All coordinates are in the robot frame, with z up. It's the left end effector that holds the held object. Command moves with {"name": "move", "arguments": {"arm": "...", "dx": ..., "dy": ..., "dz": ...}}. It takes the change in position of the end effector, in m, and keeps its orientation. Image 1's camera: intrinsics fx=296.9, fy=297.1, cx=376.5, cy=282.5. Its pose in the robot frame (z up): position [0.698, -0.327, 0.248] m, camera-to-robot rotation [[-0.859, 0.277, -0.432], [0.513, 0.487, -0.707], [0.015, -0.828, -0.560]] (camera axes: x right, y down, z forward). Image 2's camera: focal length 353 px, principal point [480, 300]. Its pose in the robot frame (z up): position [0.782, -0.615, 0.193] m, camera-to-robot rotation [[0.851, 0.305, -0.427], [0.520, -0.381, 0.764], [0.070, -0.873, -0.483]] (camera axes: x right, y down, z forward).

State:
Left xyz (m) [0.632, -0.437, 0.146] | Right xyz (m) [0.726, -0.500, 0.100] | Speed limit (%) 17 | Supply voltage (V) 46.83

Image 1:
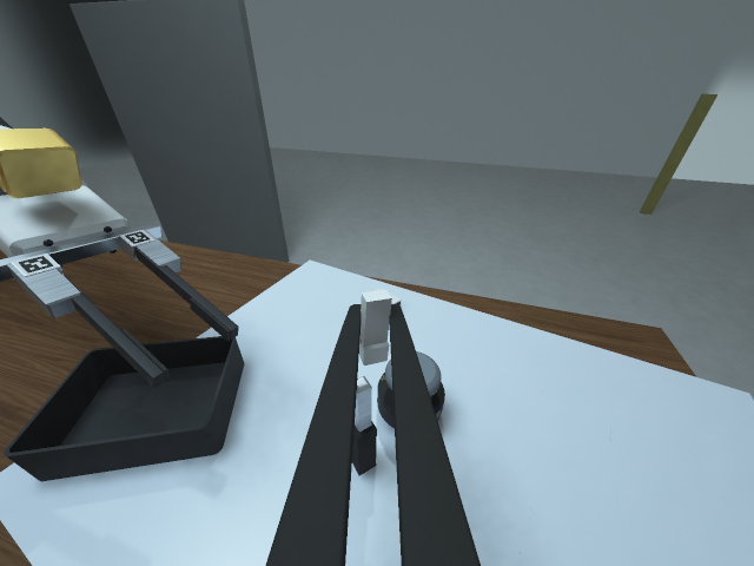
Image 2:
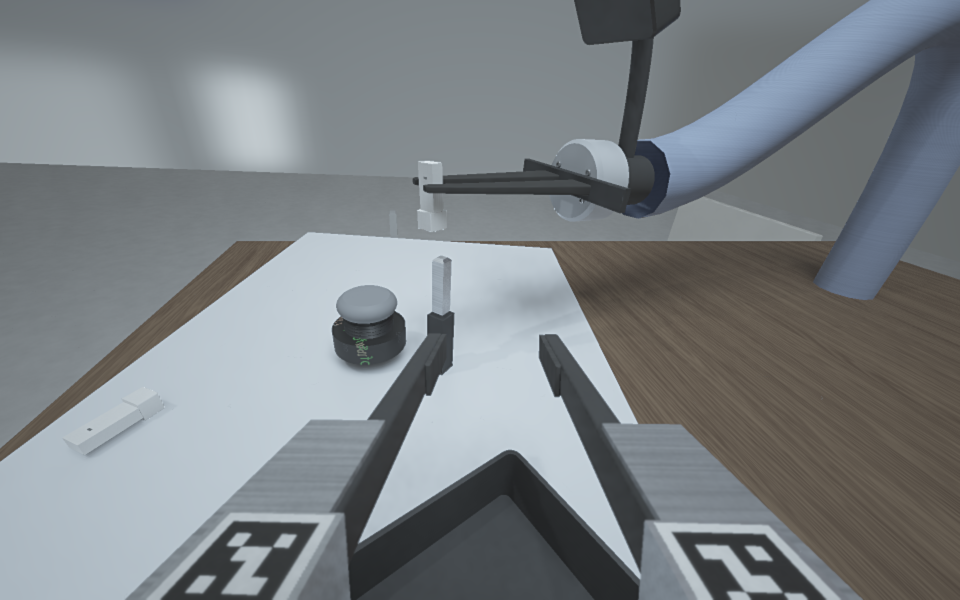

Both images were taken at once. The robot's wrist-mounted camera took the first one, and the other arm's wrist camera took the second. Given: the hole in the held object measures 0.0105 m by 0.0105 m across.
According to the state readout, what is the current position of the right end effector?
[0.726, -0.500, 0.100]
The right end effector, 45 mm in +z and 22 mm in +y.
{"name": "move", "arguments": {"arm": "right", "dx": 0.000, "dy": 0.022, "dz": 0.045}}
